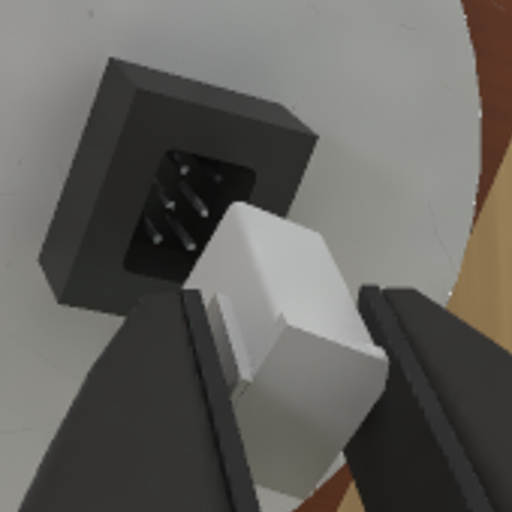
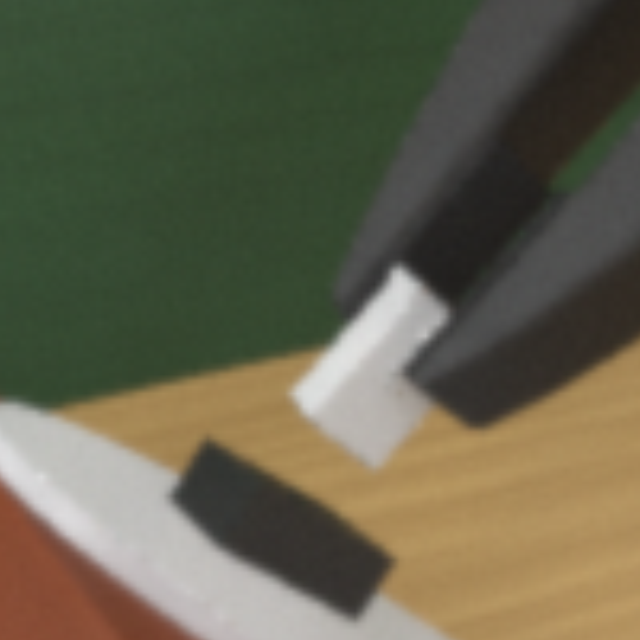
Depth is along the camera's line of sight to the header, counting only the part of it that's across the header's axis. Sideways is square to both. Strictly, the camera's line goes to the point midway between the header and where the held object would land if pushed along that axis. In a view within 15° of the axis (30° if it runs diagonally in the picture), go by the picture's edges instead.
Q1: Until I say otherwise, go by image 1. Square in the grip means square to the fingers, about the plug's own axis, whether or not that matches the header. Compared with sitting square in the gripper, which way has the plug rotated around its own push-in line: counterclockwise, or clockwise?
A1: It has rotated clockwise, by 24 degrees.
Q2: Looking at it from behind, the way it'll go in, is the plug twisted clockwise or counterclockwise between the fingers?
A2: clockwise
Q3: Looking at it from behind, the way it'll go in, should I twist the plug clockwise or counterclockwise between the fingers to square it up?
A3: counterclockwise
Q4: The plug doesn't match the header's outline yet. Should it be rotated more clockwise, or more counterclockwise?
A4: It should be rotated more counterclockwise.
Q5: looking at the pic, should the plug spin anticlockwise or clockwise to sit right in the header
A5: anticlockwise
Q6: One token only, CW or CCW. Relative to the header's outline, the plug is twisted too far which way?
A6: CW
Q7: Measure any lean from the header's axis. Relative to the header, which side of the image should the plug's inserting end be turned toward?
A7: Left
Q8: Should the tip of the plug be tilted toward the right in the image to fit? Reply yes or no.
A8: no
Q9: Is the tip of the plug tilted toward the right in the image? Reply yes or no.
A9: yes
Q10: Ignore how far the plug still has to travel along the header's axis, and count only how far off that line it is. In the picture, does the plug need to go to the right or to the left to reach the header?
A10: It needs to go to the left.
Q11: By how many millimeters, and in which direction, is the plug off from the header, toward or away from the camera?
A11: 3 mm away from the camera
